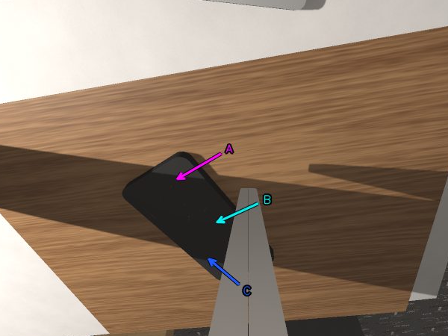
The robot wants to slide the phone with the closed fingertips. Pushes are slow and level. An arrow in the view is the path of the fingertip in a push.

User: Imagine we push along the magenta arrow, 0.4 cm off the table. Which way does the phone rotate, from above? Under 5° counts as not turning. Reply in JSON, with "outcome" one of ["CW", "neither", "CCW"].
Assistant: {"outcome": "CCW"}
